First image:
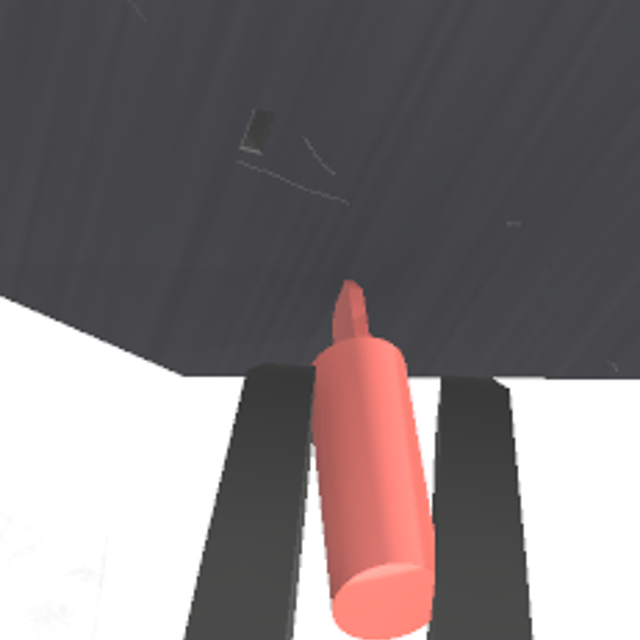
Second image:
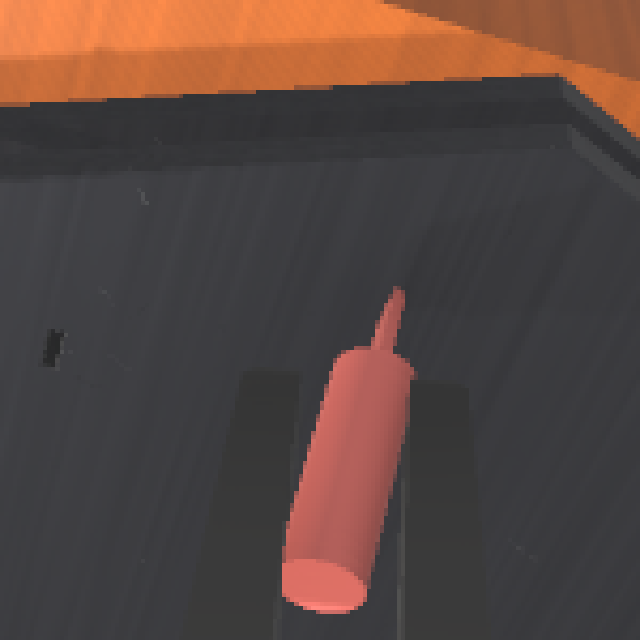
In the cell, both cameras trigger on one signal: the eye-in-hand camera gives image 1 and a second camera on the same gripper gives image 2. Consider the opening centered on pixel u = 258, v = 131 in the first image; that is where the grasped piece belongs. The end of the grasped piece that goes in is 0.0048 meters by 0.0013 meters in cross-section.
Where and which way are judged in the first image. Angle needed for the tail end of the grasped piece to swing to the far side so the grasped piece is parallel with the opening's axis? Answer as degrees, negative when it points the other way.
14
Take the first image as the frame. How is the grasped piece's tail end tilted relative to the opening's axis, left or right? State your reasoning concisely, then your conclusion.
Leading end at [344, 293]
30 mm back along its center line: [384, 579]
If it were straight, that would be at [312, 628]
The difference has a component of 62.7 px right
At about 13.59 px/mm, that's 62.7 / 13.59 = 4.6 mm
Its tail end leans asin(4.6 / 30) = 9° that way, so its leading end points left
Answer: right
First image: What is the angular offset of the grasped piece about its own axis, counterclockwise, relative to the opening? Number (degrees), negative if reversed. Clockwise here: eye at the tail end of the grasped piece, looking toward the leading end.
-2
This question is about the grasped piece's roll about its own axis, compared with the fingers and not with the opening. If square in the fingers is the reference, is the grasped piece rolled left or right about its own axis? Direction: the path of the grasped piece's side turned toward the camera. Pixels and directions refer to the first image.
right
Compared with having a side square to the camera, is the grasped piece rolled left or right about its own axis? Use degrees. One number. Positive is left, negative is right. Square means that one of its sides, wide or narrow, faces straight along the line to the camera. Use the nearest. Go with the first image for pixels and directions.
-23
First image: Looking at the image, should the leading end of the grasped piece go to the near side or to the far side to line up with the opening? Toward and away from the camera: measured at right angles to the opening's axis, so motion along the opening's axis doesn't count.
near side
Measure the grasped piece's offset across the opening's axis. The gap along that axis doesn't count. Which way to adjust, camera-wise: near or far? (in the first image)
Near.
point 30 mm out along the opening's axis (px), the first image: [206, 490]
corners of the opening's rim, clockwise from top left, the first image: [256, 109], [275, 114], [260, 152], [241, 148]
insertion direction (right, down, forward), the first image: [0.06, -0.80, 0.59]
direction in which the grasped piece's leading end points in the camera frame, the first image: [-0.12, -0.64, 0.76]
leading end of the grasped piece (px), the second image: [395, 297]
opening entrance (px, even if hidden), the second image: [447, 451]
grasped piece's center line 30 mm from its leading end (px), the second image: [324, 564]
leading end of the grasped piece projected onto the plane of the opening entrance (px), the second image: [395, 294]
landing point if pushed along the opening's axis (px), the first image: [345, 287]
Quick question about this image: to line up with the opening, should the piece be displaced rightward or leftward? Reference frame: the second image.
It should be displaced rightward.
